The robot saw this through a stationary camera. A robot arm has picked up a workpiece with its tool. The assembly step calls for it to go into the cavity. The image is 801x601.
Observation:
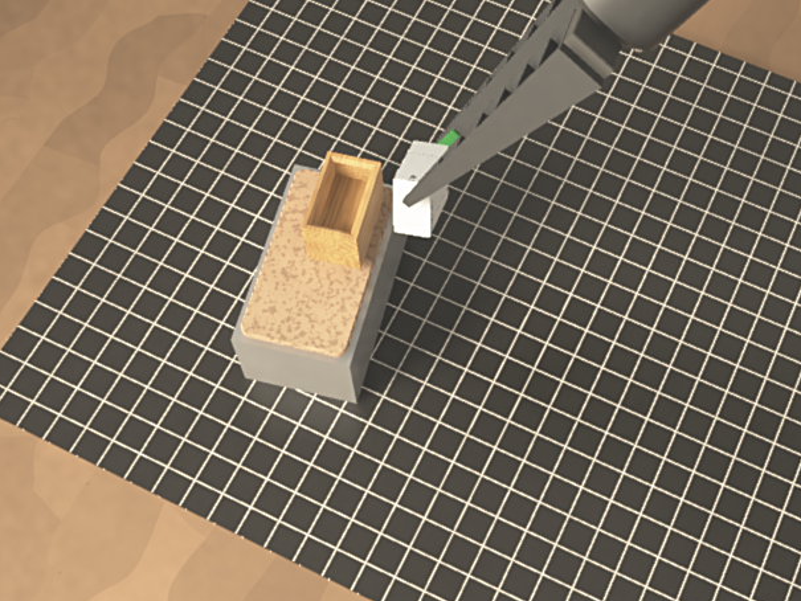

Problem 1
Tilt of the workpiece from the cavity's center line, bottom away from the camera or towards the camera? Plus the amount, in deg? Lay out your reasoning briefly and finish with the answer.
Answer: If it were straight, the workpiece would be seen about 29° from end-on
It's seen about 55° from end-on
Its top leans 55 - 29 = 26° away from the camera, so its bottom points towards the camera
Final answer: 26° towards

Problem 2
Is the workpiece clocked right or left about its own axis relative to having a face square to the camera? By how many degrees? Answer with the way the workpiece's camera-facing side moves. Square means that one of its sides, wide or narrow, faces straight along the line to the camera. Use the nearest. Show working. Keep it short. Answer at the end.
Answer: Across its bottom, its midline runs from x=404, y=211 to x=438, y=216
Square to the camera, that would run from x=403, y=214 to x=439, y=214
So it's rolled about 15° left
Final answer: 15° left

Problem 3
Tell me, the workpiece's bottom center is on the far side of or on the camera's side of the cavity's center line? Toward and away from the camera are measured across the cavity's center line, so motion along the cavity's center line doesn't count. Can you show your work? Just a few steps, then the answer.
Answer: Bottom at x=421, y=214, cavity at x=341, y=194
Gap along the axis ≈ 7.8 mm
Pushed straight in, it lands at x=422, y=222
Its miss has a component of 36.2 px towards the camera
Scale that way ≈ 1.86 px/mm
Offset = 36.2 / 1.86 = 19.5 mm
Final answer: camera's side

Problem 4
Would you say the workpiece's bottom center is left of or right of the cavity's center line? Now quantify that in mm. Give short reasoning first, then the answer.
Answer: Bottom at x=421, y=214, cavity at x=341, y=194
Gap along the axis ≈ 7.8 mm
Pushed straight in, it lands at x=422, y=222
Its miss has a component of 76.8 px right
Scale that way ≈ 2.15 px/mm
Offset = 76.8 / 2.15 = 35.7 mm
Final answer: 35.7 mm right

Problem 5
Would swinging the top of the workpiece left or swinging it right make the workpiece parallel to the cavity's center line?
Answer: left

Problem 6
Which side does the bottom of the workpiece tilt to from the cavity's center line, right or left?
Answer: left

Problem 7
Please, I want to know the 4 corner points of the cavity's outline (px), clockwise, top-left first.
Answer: x=333, y=159, x=371, y=167, x=350, y=231, x=311, y=222

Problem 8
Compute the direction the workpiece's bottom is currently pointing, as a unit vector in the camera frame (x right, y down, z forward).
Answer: [-0.04, 0.81, 0.58]

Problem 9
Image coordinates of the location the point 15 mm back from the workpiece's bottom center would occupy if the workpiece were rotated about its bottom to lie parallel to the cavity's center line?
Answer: x=420, y=198
